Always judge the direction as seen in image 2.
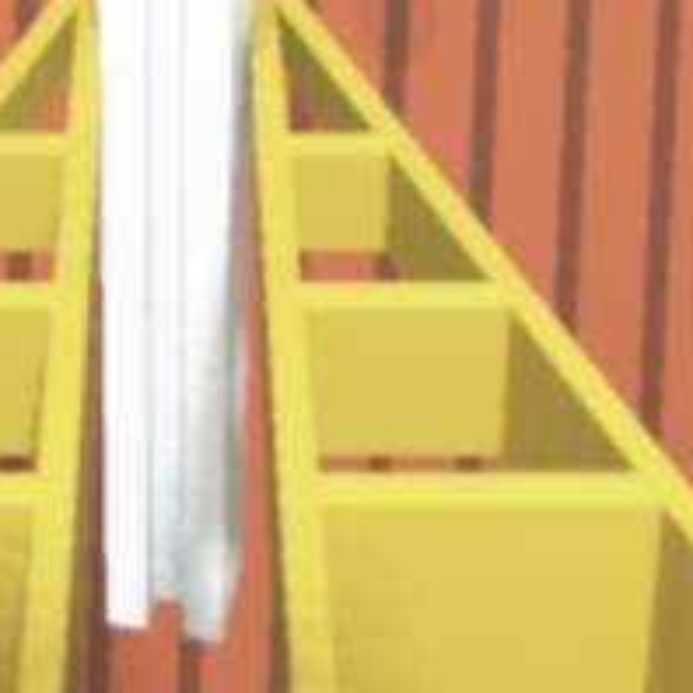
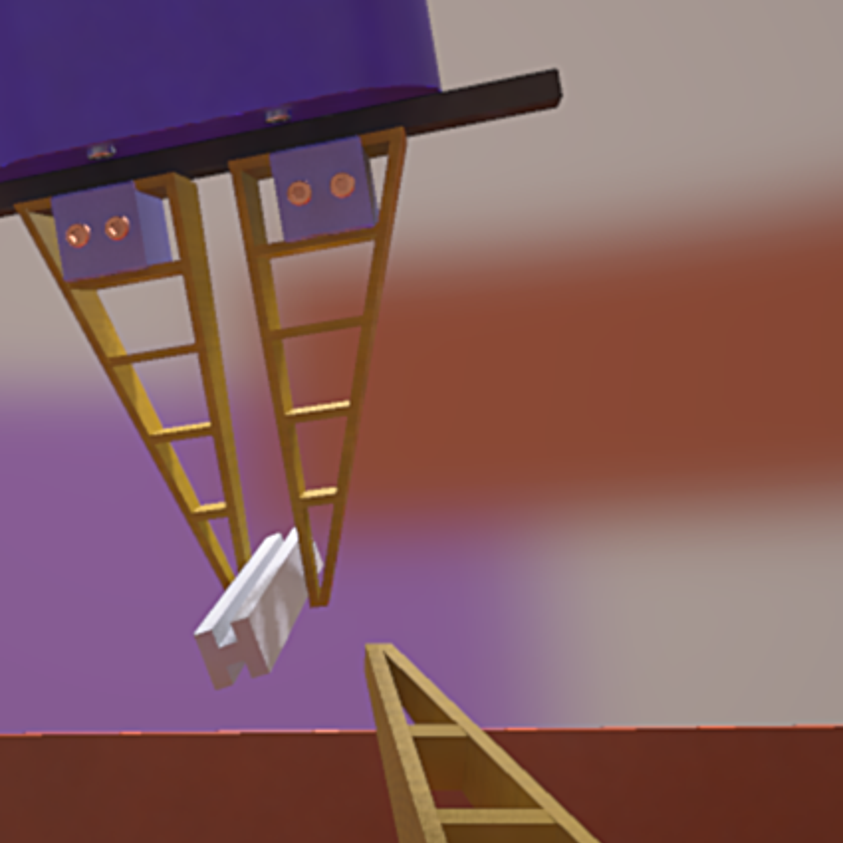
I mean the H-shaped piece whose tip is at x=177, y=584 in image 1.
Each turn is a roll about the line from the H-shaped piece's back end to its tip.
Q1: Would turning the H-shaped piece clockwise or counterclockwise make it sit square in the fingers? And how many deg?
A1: 12° clockwise
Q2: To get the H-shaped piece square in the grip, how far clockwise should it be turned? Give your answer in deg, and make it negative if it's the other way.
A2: +12
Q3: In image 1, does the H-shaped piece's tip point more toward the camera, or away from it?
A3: Away
